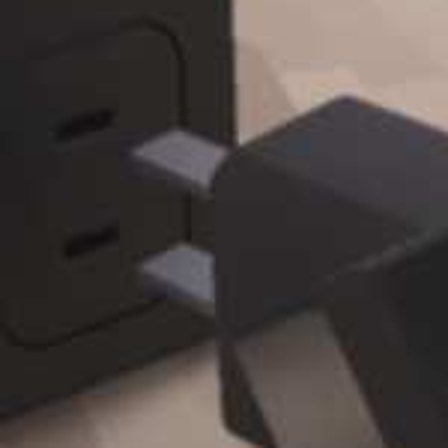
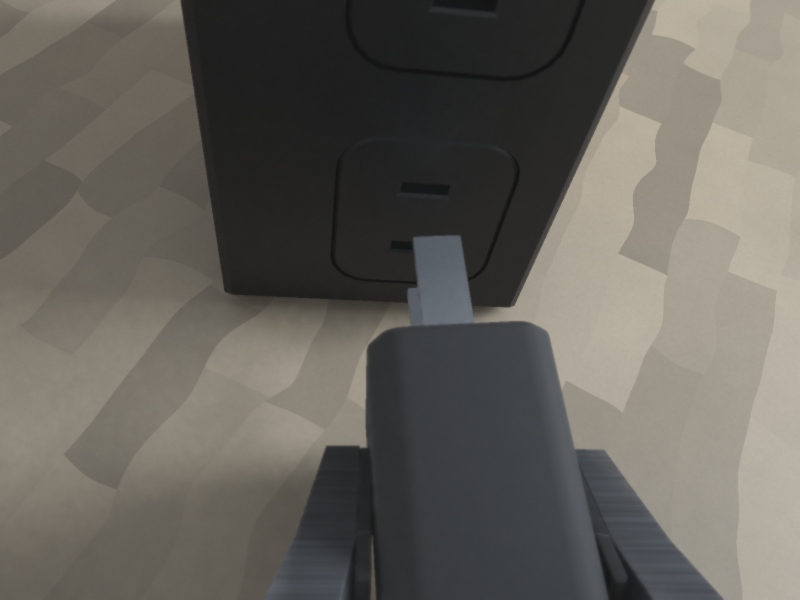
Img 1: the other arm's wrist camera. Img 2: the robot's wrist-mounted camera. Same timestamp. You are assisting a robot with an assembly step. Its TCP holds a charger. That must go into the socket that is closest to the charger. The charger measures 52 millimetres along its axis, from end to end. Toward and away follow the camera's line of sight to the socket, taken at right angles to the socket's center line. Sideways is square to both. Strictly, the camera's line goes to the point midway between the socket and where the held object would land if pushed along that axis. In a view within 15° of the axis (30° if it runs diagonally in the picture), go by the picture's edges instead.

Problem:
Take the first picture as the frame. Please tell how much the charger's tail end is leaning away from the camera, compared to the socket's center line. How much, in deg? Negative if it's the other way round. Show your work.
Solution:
If it were straight, the charger would be seen about 44° from end-on
It's seen about 49° from end-on
Its tail end leans 49 - 44 = 5° farther from the camera, so its leading end points closer to the camera
Final answer: +5
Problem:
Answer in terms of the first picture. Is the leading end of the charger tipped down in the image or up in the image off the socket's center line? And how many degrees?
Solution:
1° up
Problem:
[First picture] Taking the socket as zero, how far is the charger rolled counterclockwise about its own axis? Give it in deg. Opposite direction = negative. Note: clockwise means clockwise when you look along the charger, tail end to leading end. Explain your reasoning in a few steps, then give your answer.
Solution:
Across its leading end, its midline runs from (150, 139) to (159, 267)
Matched to the socket, that would run from (154, 137) to (155, 268)
So it's rolled about 4° counterclockwise
Final answer: +4
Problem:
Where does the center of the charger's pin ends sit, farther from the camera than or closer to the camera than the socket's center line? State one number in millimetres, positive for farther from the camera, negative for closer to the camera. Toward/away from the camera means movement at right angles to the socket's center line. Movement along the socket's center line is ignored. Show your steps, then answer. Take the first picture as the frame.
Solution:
The first picture: leading end at (154, 204), socket at (90, 185)
The second picture: leading end at (431, 264), socket at (418, 220)
Let g be the gap along the axis, d the offset away from the first picture's camera, and s the offset downward in the first picture
s ≈ -0.8 mm
In the first picture it looks 6.5 mm out along the axis: 0.68 g + 0.73 d = 6.5
In the second picture it looks 1.5 mm across the axis (right is positive): 0.71 d - 0.7 s = 1.5
Solving: g = 8.1 mm, d = 1.3 mm
Final answer: +1.3
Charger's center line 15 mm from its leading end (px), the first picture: (265, 253)
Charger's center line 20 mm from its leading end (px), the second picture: (448, 394)
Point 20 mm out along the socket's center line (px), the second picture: (425, 335)
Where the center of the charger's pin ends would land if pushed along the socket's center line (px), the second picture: (428, 221)
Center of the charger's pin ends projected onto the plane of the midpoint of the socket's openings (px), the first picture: (102, 181)
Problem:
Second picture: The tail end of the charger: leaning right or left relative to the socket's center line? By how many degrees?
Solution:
3° right
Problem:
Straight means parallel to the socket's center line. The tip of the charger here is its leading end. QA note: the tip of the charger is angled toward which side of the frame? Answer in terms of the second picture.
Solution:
Left
